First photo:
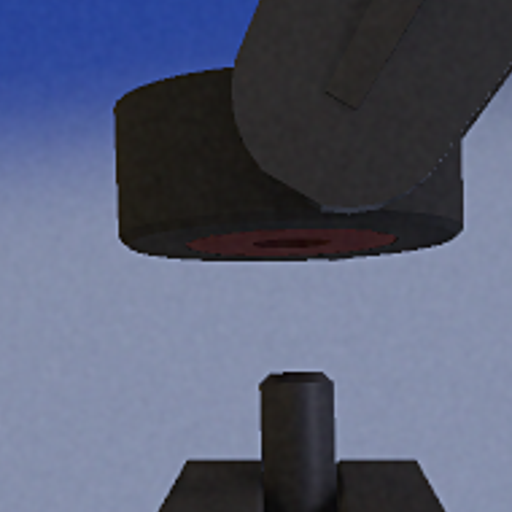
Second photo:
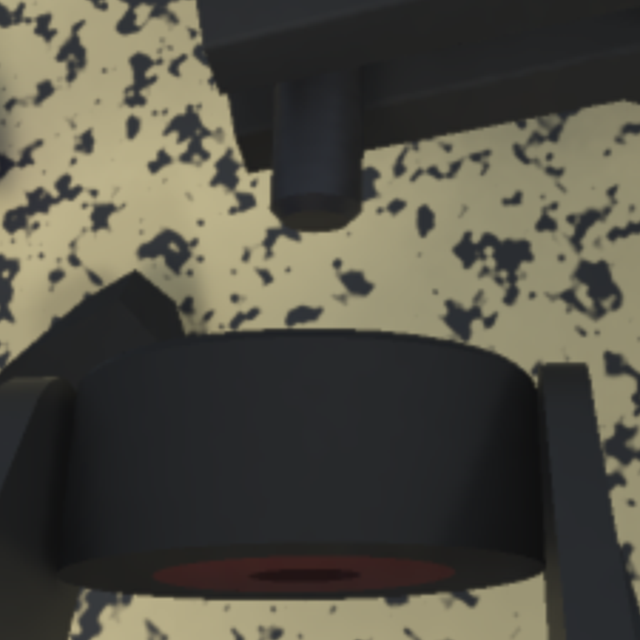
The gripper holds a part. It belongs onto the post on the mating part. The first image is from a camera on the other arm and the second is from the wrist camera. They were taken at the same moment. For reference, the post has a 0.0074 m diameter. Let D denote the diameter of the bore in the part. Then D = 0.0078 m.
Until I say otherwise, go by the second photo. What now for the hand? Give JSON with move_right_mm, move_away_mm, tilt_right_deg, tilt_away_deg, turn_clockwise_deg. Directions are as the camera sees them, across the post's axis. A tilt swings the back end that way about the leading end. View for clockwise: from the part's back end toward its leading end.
{"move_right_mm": 0.0, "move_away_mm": 0.0, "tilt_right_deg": 0, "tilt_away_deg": 0, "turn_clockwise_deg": 0}
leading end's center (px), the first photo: (291,243)
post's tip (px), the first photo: (296,372)
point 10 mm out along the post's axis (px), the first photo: (292,270)
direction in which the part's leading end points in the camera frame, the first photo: [0.03, 1.00, 0.05]
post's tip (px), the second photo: (315,221)
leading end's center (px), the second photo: (310,385)
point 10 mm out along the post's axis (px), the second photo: (311,349)
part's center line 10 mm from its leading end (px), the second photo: (306,529)
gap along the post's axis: 13 mm
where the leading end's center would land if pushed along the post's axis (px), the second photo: (315,221)
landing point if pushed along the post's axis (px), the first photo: (296,372)
